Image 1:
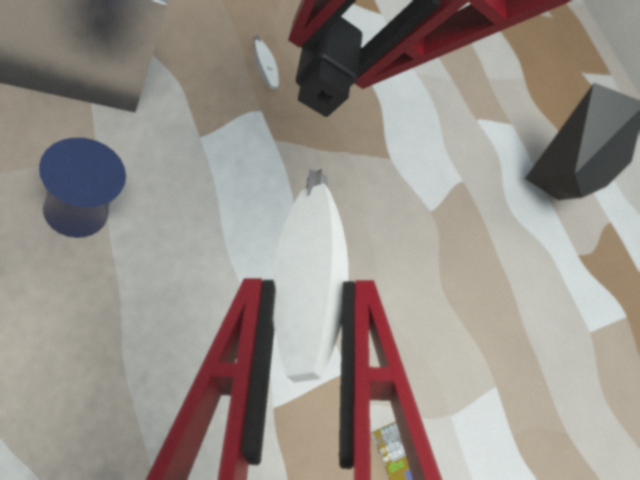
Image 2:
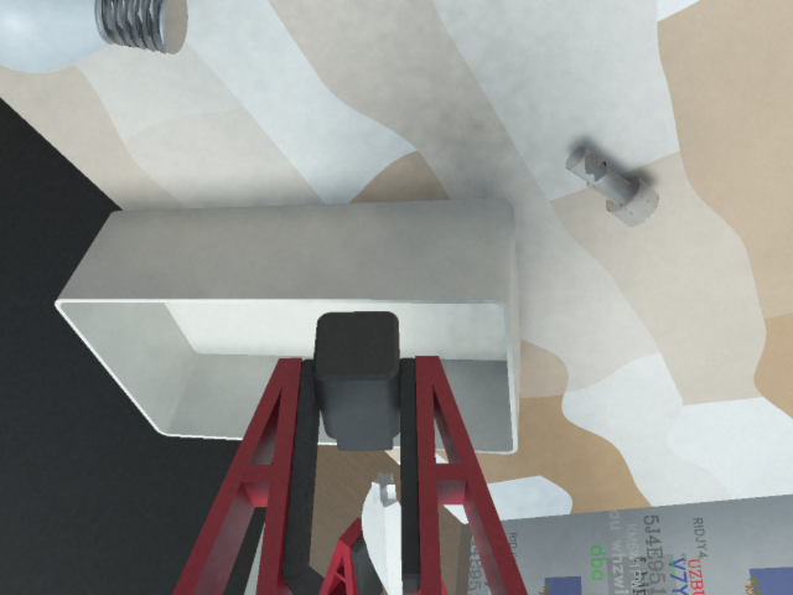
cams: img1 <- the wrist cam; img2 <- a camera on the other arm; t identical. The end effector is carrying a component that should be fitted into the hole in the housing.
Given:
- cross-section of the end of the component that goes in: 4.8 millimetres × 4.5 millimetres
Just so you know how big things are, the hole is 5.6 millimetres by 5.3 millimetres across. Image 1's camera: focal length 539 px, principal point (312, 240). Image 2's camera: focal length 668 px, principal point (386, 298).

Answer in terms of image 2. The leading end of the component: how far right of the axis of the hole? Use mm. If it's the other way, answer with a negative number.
2.2
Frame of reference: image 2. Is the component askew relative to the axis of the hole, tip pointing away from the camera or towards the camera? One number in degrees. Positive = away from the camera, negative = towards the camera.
7
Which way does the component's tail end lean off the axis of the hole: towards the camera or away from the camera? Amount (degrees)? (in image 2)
towards, 7°
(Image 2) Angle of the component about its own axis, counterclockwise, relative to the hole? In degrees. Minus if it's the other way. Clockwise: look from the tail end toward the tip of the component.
-28
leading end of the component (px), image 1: (316, 174)
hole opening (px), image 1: (322, 98)
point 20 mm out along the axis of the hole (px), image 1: (312, 160)
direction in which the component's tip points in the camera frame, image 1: [0.05, -0.80, 0.59]
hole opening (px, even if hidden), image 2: (366, 425)
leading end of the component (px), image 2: (383, 480)
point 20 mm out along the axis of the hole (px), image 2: (372, 477)
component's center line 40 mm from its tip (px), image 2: (391, 573)
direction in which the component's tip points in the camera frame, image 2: [-0.04, -0.74, -0.67]
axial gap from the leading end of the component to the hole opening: 22.5 mm
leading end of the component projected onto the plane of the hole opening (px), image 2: (378, 422)
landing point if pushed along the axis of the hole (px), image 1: (328, 104)
